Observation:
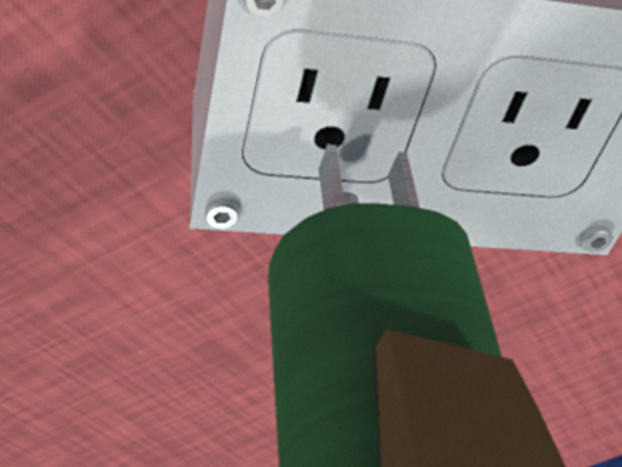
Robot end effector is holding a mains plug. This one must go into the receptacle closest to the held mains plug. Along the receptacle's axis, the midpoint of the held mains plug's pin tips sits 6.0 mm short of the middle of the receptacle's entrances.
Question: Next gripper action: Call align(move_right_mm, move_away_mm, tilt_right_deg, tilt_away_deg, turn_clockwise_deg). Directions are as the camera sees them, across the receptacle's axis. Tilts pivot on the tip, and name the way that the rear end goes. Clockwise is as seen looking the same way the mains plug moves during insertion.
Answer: align(-0.7, -10.5, 2, -6, -2)

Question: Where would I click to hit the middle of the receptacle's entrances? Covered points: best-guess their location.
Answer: (336, 112)

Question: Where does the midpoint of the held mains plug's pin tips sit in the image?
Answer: (353, 177)

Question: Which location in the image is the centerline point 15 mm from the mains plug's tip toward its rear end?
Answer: (365, 249)

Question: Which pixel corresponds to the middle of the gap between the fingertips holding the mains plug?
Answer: (383, 425)

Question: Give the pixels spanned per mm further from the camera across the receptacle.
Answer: 4.4

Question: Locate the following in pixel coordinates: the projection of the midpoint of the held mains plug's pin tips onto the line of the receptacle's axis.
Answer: (341, 135)

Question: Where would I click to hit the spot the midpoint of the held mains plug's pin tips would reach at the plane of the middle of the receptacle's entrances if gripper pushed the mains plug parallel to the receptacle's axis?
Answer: (349, 155)
